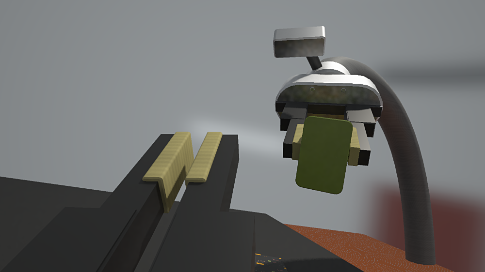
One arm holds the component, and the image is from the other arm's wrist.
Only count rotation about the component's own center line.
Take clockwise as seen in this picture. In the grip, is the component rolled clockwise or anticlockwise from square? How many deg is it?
clockwise, 4°
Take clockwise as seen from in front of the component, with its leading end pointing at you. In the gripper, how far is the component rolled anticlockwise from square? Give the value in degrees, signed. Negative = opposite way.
-4
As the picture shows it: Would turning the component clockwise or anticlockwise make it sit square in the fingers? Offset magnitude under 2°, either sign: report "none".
anticlockwise
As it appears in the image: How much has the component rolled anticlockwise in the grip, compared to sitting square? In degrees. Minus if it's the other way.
-4
